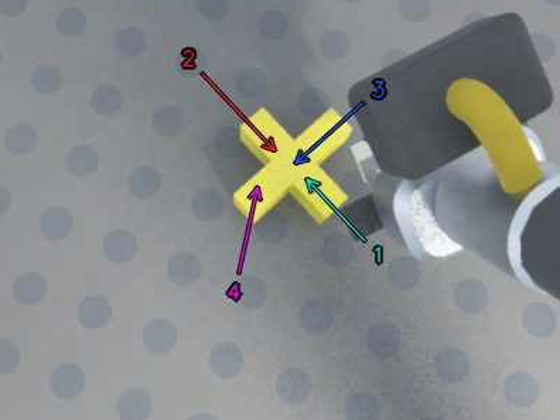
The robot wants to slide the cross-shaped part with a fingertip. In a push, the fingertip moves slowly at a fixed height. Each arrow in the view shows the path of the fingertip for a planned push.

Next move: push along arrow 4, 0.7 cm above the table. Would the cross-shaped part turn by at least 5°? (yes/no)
yes
